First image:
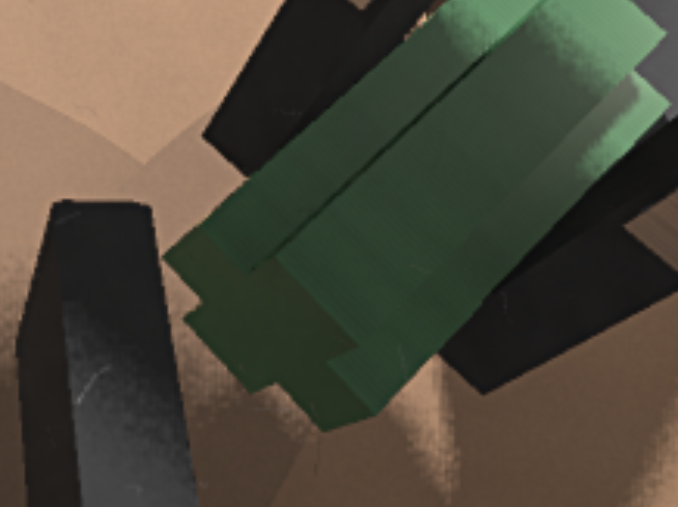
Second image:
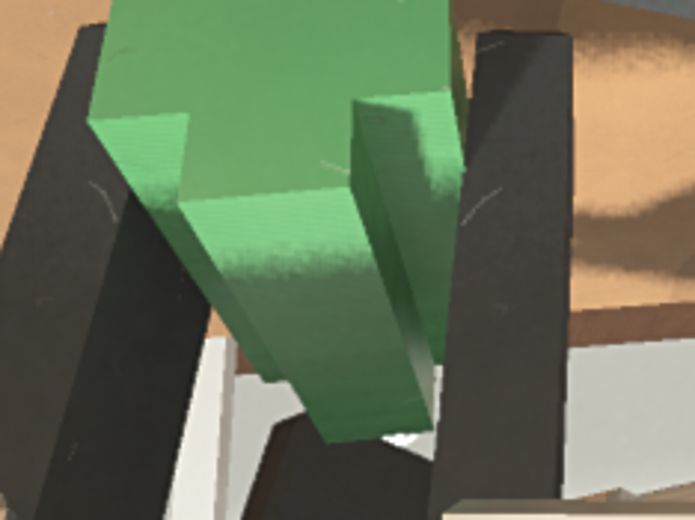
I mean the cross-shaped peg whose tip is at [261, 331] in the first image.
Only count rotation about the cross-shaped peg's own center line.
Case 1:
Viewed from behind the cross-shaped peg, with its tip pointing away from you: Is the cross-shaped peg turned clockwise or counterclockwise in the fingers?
counterclockwise
